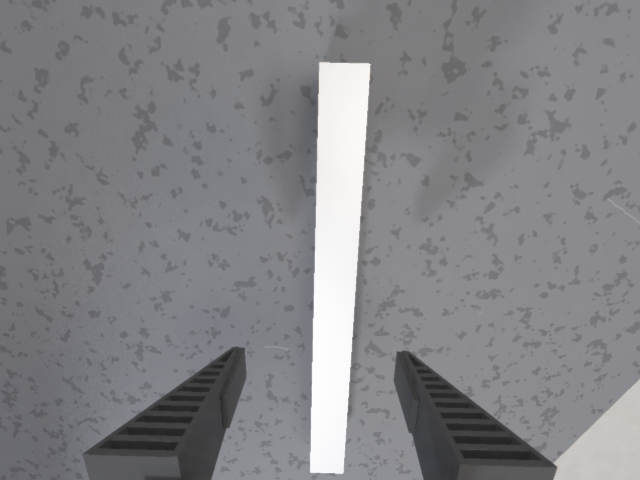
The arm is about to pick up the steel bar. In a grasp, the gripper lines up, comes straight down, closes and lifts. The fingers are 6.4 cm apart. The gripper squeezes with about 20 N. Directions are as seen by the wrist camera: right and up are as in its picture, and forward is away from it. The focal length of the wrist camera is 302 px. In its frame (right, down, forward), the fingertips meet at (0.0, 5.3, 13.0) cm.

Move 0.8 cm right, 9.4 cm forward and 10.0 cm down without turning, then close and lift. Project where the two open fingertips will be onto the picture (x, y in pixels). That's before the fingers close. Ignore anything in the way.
(288, 445) and (374, 447)

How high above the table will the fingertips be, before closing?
1.0 cm

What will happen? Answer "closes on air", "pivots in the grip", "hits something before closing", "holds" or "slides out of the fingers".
pivots in the grip

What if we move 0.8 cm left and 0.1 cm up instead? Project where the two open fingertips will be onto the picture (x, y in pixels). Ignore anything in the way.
(227, 360) and (376, 363)

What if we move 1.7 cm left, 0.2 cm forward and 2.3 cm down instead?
(208, 412) and (354, 415)

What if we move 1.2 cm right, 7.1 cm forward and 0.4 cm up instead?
(289, 313) and (385, 315)

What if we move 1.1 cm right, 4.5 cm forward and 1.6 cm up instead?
(283, 302) and (394, 305)
